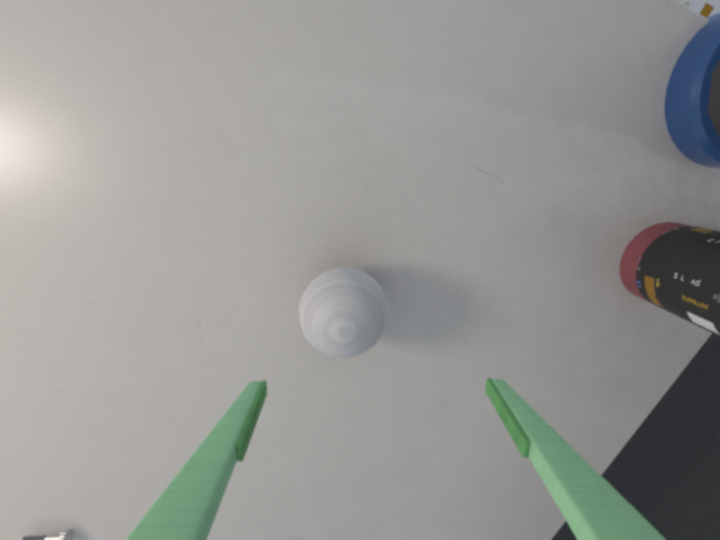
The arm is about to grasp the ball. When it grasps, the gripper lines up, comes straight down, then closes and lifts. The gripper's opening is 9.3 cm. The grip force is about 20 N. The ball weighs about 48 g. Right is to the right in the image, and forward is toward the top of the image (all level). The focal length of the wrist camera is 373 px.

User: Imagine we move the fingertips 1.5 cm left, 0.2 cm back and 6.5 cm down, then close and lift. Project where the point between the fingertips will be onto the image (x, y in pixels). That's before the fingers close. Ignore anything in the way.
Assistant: (345, 324)

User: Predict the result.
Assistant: It's held firmly, and lifts cleanly.

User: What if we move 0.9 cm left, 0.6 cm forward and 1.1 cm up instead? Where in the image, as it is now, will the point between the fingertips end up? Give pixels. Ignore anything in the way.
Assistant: (355, 388)

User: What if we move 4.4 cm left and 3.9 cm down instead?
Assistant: (288, 343)

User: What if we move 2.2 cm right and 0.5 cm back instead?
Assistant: (427, 395)

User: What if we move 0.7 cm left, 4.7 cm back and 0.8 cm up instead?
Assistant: (361, 490)
